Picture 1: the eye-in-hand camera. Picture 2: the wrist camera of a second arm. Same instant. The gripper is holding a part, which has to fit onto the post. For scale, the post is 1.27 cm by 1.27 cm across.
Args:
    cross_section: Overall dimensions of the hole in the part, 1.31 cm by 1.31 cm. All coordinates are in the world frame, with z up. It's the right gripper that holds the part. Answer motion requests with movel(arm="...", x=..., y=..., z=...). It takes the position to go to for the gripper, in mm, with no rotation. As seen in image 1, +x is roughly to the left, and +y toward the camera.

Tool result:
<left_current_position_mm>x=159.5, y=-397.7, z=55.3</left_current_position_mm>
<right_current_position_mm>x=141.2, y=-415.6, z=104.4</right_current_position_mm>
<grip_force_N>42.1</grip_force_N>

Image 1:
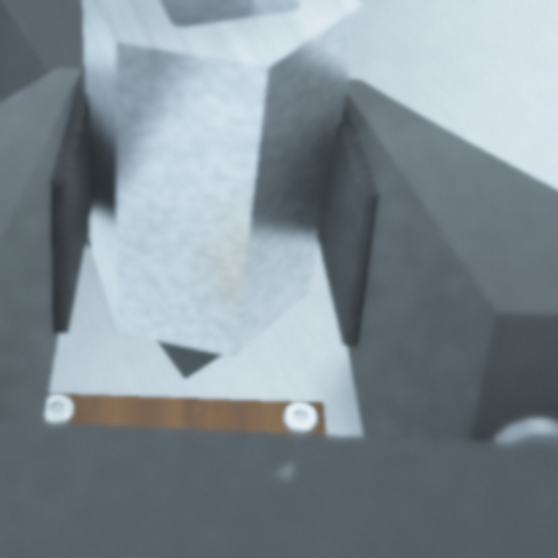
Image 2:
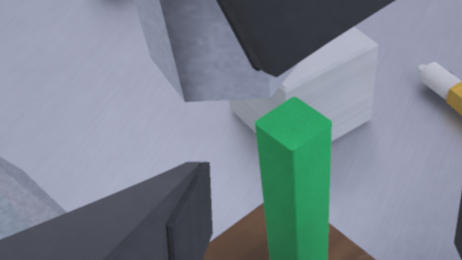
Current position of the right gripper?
x=141.2, y=-415.6, z=104.4
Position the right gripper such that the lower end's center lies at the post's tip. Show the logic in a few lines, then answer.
Now at x=141.2, y=-415.6, z=104.4
Move by x=0.1, y=14.4, z=-25.4
x: 141.2 + 0.1 = 141.3
y: -415.6 + 14.4 = -401.2
z: 104.4 - 25.4 = 79.0
Answer: movel(arm="right", x=141.3, y=-401.2, z=79.0)
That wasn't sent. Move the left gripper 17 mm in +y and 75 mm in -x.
movel(arm="left", x=84.5, y=-380.7, z=55.3)
